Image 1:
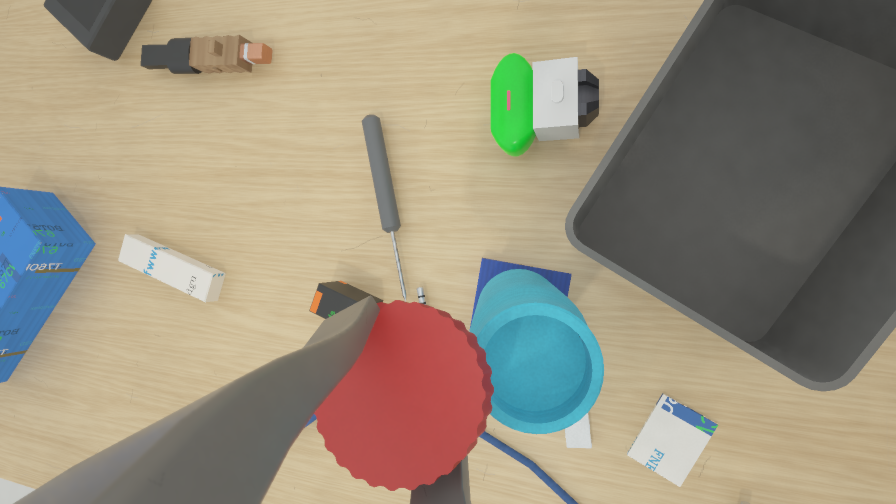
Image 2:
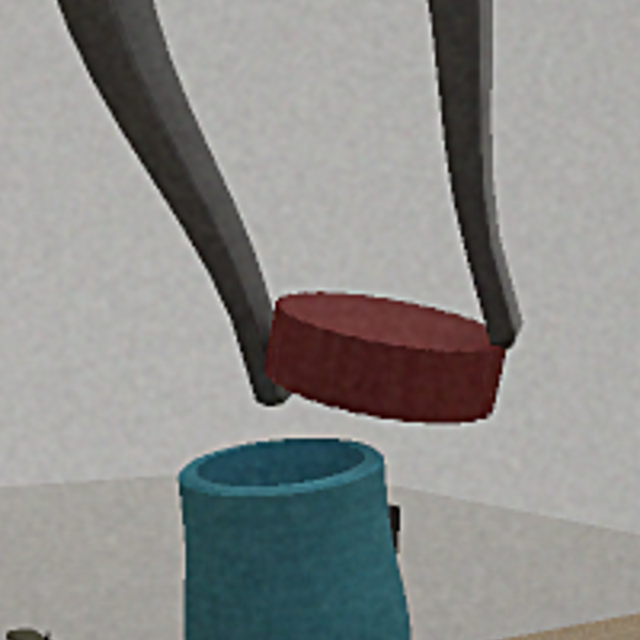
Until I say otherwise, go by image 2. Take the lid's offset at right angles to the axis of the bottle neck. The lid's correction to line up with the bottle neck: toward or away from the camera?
Toward
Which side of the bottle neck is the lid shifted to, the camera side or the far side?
The far side, 26.1 mm.
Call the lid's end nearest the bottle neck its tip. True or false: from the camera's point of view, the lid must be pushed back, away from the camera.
False
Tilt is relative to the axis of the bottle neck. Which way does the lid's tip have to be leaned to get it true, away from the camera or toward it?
Toward
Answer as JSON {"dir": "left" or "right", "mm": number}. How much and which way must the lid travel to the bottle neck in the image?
{"dir": "left", "mm": 18.0}
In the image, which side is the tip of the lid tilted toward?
Left
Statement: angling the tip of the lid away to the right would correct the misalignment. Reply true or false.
true
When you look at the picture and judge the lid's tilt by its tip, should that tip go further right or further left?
The tip should go further right.
